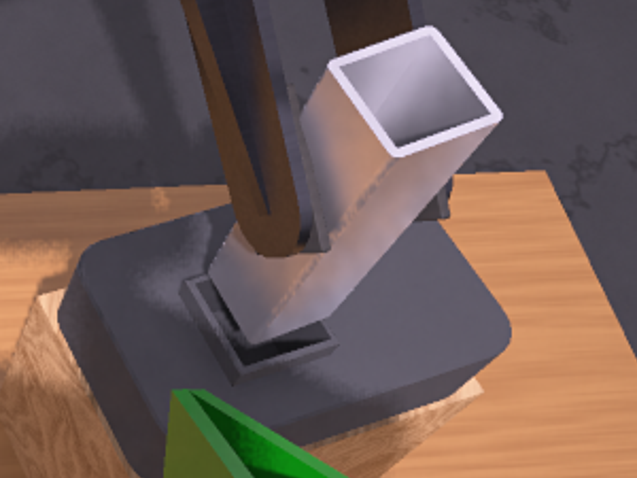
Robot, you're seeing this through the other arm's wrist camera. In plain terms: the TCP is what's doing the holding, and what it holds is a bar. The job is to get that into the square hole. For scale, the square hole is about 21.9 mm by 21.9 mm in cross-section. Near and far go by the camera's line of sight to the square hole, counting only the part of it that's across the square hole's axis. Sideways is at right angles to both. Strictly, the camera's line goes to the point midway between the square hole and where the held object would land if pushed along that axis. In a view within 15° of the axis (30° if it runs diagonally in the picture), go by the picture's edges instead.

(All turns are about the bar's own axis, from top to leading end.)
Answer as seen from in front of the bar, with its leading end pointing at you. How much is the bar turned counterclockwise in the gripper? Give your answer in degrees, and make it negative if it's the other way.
-3
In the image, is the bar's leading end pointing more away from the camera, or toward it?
away
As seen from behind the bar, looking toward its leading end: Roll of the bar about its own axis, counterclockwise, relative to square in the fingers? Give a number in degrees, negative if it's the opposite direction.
+3
